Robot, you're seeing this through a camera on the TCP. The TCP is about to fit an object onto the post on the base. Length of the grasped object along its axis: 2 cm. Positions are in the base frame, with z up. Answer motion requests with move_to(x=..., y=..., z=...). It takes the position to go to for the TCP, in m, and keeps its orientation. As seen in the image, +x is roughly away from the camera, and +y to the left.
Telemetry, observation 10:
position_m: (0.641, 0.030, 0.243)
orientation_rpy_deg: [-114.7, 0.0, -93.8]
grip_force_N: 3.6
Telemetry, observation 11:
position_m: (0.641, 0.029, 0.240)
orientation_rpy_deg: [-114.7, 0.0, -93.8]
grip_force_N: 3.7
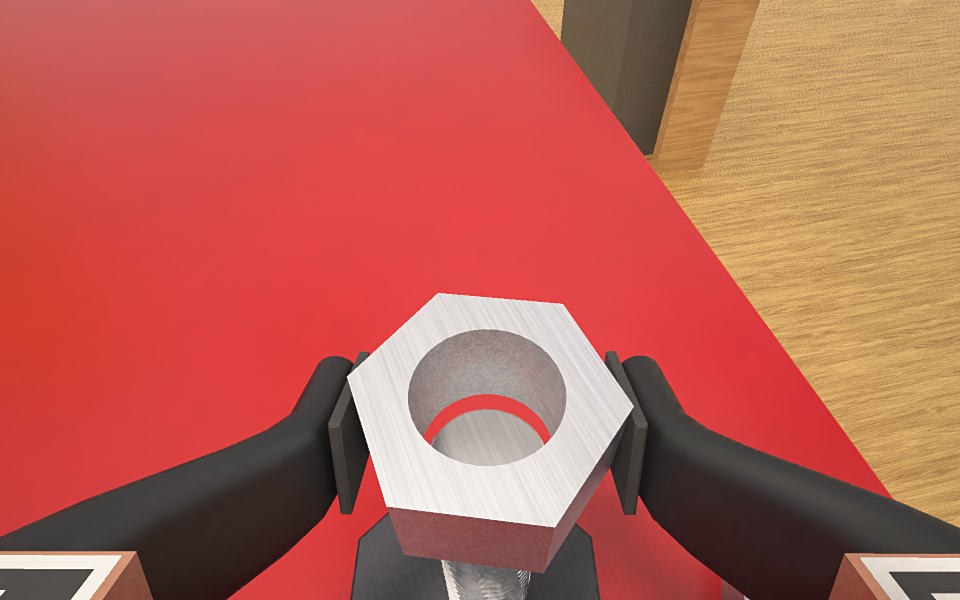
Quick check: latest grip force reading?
3.7 N
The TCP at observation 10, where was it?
(0.641, 0.030, 0.243)
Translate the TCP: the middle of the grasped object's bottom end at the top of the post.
move_to(x=0.641, y=0.029, z=0.236)
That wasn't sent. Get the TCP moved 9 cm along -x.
move_to(x=0.551, y=0.029, z=0.240)
